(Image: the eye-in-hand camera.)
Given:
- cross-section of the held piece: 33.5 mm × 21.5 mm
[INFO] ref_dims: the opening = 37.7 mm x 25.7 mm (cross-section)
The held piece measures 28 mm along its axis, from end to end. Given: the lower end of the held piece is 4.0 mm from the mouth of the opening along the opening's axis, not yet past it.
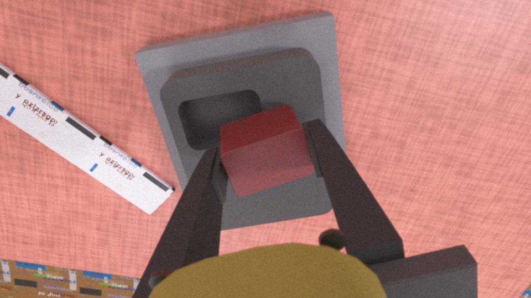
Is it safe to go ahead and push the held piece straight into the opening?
Not yet. Swing the held piece's back end 5.6 degrees left, pivoting on its leading end. Roll it 6.5 degrees clockwise, as seen from its back end. Shift the held piece 18.0 mm left and 3.2 mm towards the camera. Then guide it straight in.
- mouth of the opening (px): (222, 121)
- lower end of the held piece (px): (260, 134)
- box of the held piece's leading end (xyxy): [218, 102, 301, 165]
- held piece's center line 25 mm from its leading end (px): (267, 160)
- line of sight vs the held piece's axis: 25.4 degrees
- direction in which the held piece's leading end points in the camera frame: [-0.12, -0.45, 0.88]
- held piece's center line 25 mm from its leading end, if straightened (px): (261, 161)
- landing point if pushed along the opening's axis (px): (260, 131)
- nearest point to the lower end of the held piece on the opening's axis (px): (221, 124)
